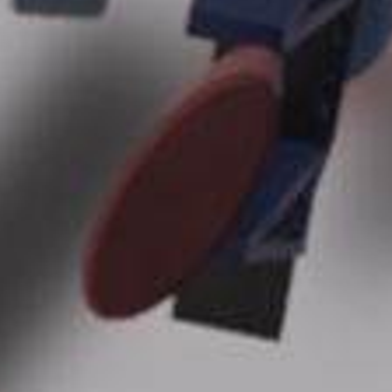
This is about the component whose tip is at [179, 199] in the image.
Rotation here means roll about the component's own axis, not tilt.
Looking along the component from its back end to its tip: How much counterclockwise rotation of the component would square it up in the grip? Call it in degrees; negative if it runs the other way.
-25
